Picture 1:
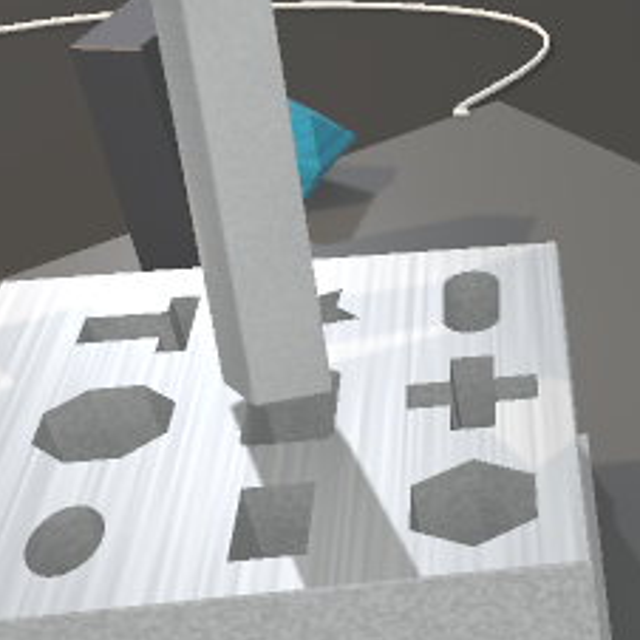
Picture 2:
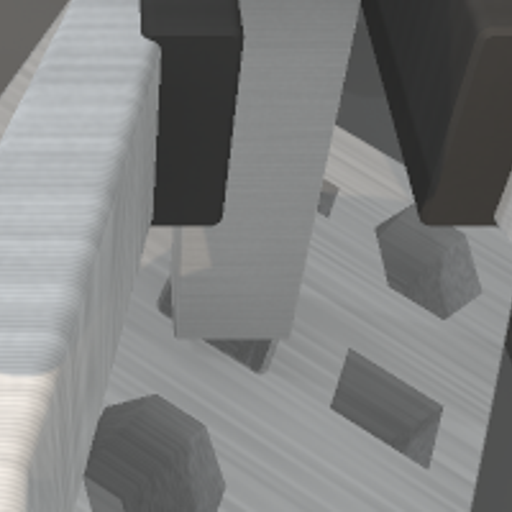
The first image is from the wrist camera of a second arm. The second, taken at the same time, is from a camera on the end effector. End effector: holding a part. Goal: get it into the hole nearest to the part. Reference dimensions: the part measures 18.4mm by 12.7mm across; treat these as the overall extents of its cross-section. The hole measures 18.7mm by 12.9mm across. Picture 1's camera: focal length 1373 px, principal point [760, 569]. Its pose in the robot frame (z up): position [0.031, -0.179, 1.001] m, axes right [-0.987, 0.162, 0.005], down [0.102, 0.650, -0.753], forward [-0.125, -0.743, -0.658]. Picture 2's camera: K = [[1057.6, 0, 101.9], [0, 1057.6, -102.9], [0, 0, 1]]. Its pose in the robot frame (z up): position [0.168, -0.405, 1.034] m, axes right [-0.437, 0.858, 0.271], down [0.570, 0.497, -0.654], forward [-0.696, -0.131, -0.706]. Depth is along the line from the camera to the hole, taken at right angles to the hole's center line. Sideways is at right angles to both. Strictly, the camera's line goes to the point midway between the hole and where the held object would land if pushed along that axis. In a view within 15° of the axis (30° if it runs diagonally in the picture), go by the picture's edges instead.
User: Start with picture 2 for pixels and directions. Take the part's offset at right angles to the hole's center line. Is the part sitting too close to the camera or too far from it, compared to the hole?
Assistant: Too close
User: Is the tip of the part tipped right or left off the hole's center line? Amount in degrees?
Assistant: Right, 17°
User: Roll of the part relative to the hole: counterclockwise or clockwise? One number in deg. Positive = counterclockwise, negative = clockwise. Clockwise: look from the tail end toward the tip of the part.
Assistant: 26
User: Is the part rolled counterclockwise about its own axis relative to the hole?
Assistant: Yes
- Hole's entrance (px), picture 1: [291, 406]
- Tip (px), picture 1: [277, 390]
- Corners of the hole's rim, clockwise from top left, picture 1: [257, 379], [335, 372], [327, 435], [244, 443]
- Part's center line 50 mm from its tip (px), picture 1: [221, 64]
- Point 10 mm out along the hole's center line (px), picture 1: [277, 354]
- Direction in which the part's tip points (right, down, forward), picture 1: [0.03, 0.92, 0.39]
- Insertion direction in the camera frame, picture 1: [-0.01, 0.75, 0.66]
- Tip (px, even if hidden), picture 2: [228, 304]
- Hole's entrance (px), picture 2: [225, 305]
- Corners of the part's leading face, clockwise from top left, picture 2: [174, 274], [275, 274], [284, 337], [178, 337]
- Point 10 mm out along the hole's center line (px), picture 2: [247, 281]
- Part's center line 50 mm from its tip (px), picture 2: [256, 99]
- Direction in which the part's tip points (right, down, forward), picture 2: [0.00, 0.78, 0.62]
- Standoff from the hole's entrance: 3 mm
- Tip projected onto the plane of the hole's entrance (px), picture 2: [221, 312]
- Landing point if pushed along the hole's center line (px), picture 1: [282, 407]
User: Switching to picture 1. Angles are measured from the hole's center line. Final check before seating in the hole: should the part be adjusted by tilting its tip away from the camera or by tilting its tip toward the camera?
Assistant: It should be adjusted by tilting its tip 17° away from the camera.
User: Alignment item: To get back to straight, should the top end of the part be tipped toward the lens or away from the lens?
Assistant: The top end should be tipped 17° toward the lens.
